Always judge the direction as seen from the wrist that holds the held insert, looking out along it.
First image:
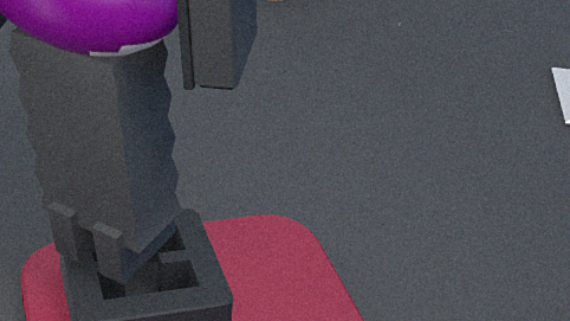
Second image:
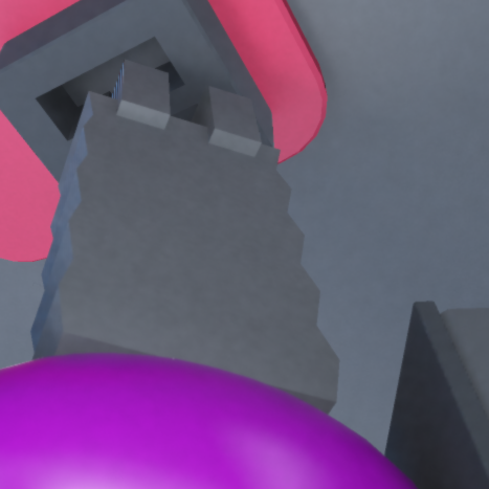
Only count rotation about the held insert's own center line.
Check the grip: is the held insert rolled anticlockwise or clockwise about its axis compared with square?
Clockwise
